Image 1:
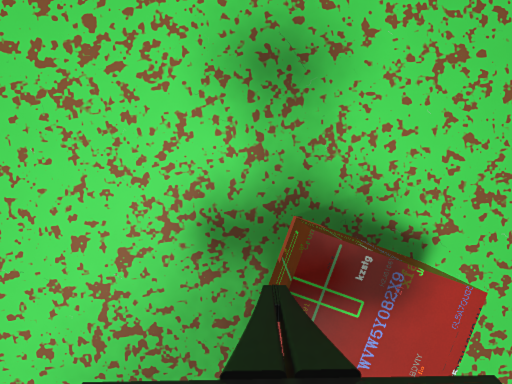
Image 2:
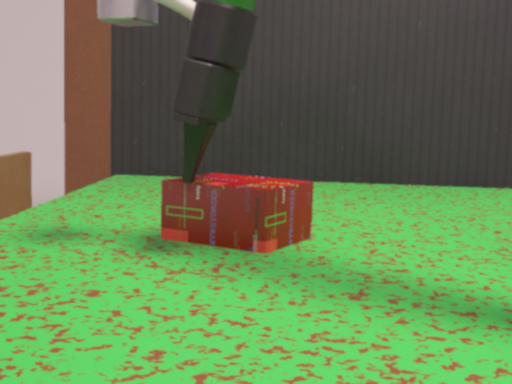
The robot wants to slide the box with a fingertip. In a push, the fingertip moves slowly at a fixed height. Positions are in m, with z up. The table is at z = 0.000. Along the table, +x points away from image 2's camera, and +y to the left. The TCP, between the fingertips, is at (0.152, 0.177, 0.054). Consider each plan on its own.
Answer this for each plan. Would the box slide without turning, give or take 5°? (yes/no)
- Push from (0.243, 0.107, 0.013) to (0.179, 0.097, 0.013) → no
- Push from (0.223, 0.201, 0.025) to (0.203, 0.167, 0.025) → yes
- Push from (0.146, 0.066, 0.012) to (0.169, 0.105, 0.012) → yes
